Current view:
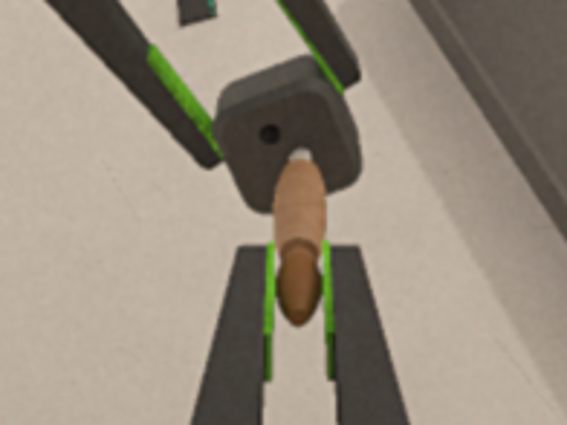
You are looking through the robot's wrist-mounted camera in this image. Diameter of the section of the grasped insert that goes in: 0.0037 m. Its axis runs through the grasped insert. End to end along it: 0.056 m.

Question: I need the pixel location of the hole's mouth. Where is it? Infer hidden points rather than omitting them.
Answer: (270, 134)
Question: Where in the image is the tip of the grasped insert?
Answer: (301, 157)
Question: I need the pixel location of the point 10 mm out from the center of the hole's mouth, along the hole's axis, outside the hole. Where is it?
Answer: (269, 155)
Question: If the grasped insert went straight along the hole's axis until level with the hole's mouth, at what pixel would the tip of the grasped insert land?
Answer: (301, 156)
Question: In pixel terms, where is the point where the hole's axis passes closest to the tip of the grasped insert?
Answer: (270, 135)
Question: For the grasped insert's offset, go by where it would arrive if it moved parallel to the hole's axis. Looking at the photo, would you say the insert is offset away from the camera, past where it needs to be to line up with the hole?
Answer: Yes
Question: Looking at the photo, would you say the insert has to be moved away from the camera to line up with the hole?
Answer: No
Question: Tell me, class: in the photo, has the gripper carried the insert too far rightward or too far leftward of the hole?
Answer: It has carried it too far rightward.
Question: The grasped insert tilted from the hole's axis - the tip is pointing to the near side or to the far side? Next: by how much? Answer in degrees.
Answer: near side, 1°
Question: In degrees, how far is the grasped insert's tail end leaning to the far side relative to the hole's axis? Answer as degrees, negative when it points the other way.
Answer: 1
